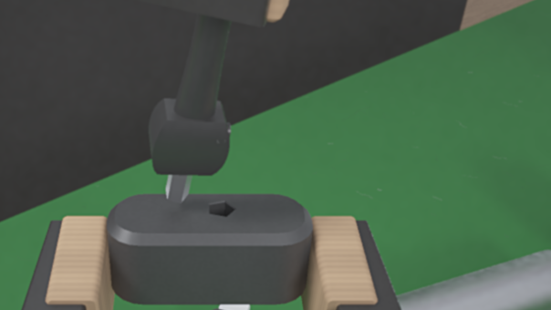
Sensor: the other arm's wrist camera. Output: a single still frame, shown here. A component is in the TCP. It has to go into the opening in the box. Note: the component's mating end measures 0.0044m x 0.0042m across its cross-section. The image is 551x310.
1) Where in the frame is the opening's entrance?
[221, 208]

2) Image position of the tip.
[176, 195]

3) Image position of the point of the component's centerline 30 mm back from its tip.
[202, 70]

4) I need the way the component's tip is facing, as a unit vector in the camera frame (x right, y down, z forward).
[-0.16, 0.71, 0.69]

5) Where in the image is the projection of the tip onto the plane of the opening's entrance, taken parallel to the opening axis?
[176, 206]

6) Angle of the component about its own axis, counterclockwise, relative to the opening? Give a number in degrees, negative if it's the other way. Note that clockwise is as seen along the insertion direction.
8

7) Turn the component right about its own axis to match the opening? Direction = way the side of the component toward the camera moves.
No

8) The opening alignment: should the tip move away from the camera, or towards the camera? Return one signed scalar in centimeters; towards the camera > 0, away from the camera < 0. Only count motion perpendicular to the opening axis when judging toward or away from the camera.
0.1

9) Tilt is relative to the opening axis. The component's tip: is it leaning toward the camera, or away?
away

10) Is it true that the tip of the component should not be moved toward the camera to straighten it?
No

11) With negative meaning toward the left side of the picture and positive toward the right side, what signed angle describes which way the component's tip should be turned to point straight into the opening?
+9°

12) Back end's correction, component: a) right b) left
b

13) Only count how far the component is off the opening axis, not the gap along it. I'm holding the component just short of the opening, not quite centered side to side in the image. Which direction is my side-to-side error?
Leftward.
